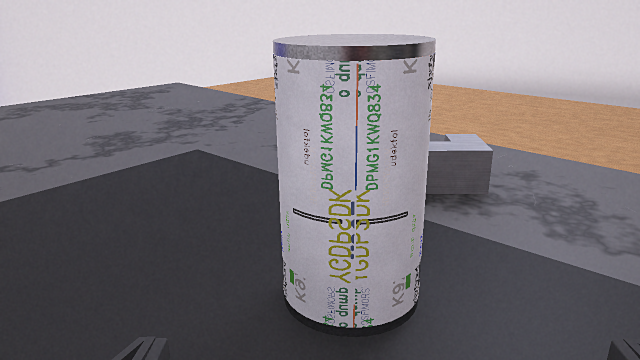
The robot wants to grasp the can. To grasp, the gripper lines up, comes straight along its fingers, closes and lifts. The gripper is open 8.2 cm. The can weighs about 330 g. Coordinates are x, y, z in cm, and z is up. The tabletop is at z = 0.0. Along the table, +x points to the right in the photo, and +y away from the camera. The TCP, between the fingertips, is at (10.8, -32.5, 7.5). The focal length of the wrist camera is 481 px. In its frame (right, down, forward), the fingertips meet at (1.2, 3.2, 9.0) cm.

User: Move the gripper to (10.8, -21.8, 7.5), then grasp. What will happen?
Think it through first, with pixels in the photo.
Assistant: Open fingertips: (249, 165) and (455, 164)
Their height above the table: 7.5 cm
Way in: clear.
The fingers overlap it by 1.0 cm from their tips.
They meet a corner or a slope.
That's too steep for friction to hold.
Answer: It slips out as the fingers close.

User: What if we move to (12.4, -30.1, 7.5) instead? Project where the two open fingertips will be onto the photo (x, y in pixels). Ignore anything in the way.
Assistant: (267, 277) and (619, 278)
